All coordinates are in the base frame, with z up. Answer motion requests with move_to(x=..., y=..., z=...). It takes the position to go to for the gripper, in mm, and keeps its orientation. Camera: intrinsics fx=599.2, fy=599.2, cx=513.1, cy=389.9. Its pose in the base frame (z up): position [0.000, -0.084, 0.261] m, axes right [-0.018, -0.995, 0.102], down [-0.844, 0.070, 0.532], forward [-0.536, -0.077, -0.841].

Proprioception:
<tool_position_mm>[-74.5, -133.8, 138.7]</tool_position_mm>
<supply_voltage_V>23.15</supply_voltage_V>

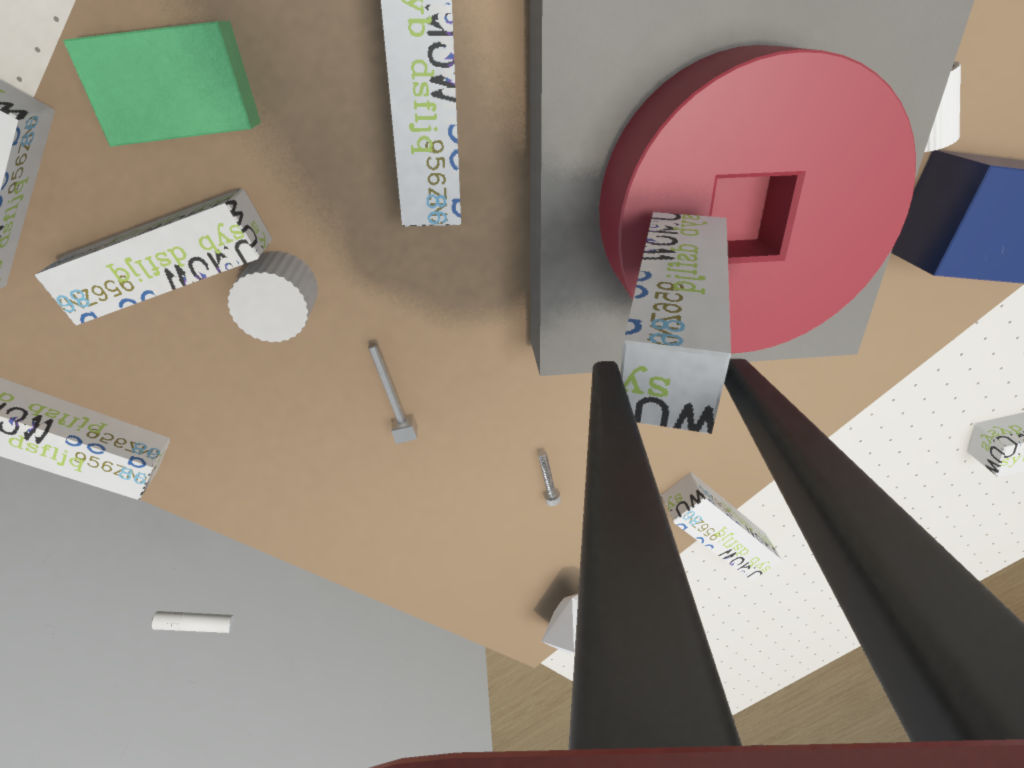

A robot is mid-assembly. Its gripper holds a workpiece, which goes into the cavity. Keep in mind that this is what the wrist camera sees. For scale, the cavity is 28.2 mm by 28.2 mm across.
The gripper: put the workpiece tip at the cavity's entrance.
move_to(x=-68.7, y=-160.1, z=130.6)
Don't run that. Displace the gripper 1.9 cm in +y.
move_to(x=-74.5, y=-114.8, z=138.7)
